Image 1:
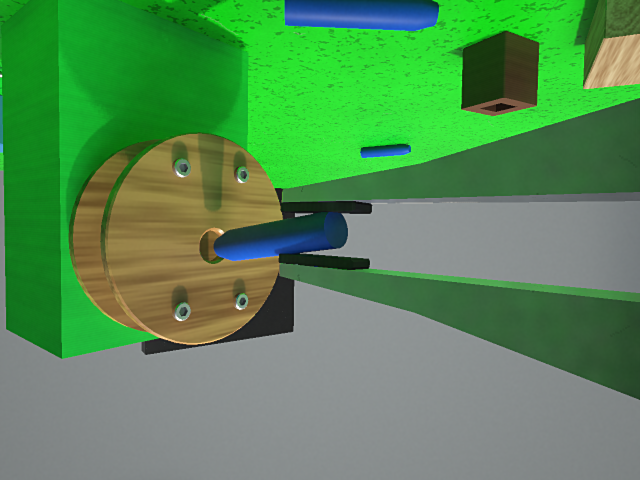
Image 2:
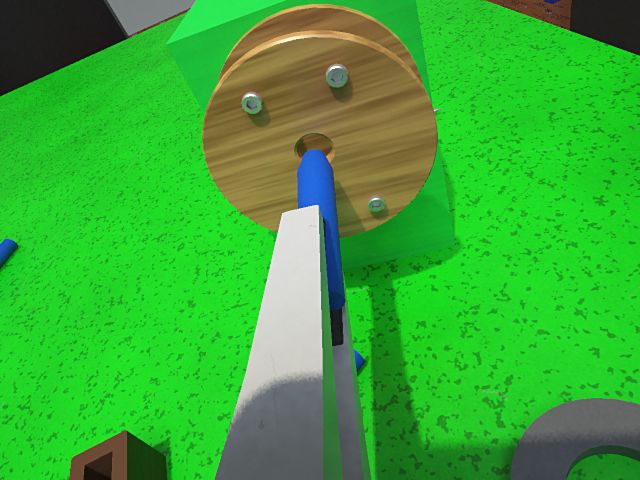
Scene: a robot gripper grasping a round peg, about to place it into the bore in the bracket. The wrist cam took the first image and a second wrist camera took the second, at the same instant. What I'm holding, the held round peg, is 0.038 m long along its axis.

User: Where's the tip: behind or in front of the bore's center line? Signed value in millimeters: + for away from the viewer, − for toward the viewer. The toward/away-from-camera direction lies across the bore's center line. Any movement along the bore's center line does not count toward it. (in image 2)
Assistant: -0.1
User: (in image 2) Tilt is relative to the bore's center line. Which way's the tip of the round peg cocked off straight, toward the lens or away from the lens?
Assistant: Toward
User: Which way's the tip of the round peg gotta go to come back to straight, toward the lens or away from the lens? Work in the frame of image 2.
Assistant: Away
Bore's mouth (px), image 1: (214, 245)
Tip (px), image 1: (221, 247)
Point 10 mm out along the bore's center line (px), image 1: (238, 247)
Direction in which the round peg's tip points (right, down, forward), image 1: [-0.77, 0.11, 0.63]
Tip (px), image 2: (314, 158)
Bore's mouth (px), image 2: (314, 151)
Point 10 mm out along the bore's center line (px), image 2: (314, 176)
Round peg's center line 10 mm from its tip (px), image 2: (316, 189)
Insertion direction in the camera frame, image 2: [0.00, -0.69, 0.72]
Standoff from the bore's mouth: 3.2 mm
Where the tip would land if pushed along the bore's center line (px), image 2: (314, 150)
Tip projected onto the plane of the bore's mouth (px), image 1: (214, 246)
